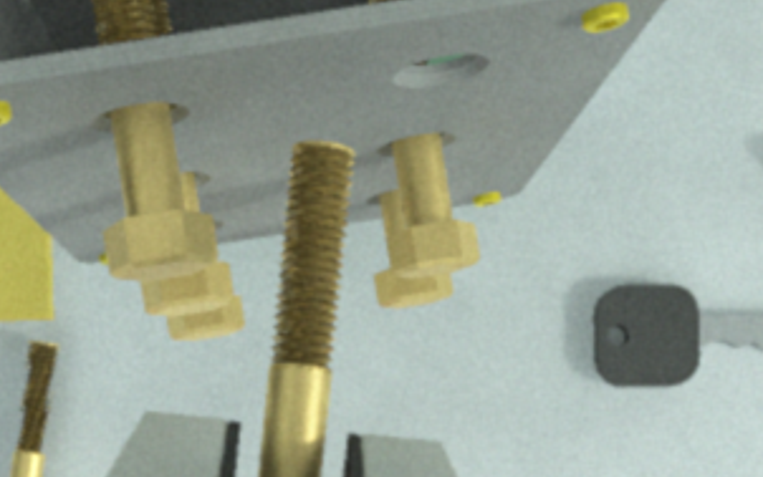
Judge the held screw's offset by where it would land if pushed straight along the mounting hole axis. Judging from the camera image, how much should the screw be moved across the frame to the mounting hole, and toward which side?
12.0 mm toward the right
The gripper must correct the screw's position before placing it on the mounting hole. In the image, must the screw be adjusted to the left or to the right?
To the right
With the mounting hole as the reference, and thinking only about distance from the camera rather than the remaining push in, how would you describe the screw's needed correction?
Further from the camera
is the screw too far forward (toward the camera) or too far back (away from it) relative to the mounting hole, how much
too far forward, 9.1 mm
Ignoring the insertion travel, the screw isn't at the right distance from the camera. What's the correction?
Move it farther from the camera.
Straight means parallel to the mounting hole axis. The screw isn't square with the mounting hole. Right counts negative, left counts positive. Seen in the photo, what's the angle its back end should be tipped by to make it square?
-15°
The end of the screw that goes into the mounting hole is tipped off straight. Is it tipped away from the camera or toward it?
away
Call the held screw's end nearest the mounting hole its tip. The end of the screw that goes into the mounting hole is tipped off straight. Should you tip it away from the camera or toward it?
toward
